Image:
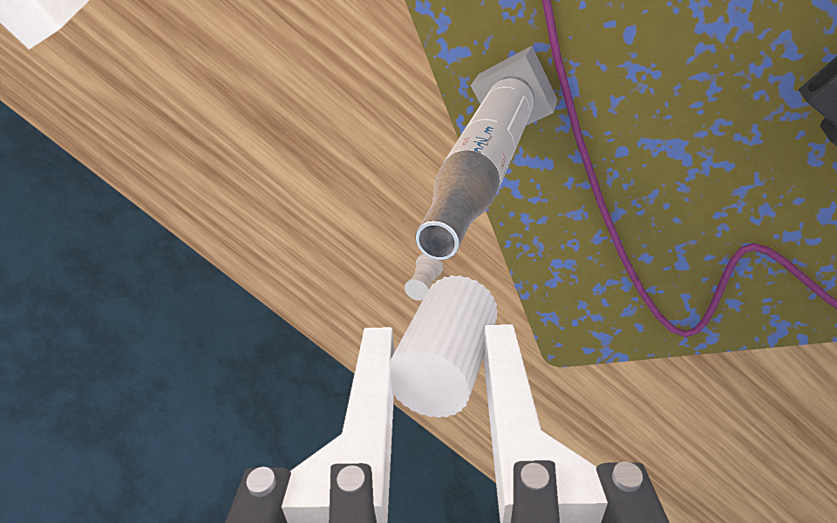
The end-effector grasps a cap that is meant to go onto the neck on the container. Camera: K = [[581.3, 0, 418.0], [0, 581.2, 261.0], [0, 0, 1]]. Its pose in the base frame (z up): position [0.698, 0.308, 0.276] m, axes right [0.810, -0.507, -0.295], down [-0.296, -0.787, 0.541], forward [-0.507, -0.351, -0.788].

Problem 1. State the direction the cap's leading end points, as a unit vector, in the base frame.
[-0.01, -0.05, -1.00]
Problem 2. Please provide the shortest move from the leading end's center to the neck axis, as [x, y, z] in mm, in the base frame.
[-10.7, 7.8, 0.0]
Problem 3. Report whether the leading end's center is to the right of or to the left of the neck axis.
Right
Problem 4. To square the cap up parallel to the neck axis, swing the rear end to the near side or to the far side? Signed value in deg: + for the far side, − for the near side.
2
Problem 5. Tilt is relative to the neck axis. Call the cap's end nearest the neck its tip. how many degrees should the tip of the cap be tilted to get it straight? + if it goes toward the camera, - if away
+2°
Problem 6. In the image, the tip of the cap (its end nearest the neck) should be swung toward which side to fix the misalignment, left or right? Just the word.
left
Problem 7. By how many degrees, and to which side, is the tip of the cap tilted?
2° to the right
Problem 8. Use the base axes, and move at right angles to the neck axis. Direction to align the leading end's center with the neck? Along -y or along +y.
+y
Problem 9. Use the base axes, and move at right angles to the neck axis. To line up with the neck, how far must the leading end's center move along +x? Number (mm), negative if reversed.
-11
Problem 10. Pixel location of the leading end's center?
(461, 306)
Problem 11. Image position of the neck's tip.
(436, 241)
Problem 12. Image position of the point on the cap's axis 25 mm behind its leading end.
(431, 375)
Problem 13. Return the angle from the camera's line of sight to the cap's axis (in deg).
38°
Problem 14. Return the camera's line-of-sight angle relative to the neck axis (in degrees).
35°
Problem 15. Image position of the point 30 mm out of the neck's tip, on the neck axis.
(402, 305)
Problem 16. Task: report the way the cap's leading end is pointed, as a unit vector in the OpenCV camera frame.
[0.31, -0.50, 0.81]
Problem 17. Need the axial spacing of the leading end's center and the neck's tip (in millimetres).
25 mm
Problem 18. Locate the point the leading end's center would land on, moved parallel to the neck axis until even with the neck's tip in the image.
(482, 251)
